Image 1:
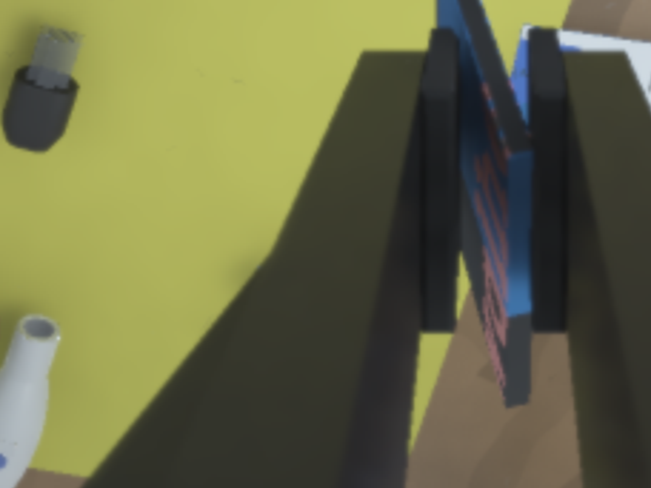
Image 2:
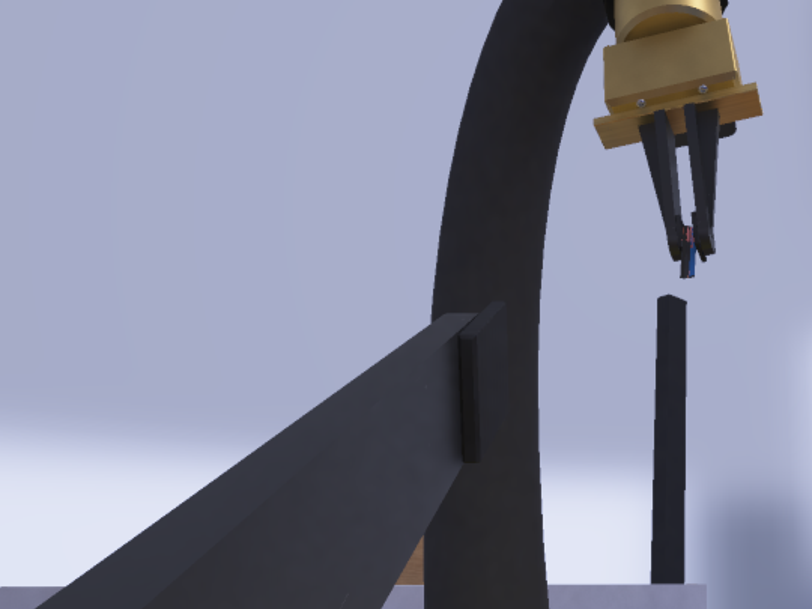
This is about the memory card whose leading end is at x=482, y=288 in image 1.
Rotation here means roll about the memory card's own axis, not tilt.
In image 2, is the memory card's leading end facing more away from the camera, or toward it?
Toward
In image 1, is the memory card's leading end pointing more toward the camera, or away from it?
Away
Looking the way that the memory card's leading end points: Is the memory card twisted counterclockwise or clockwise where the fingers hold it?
Counterclockwise
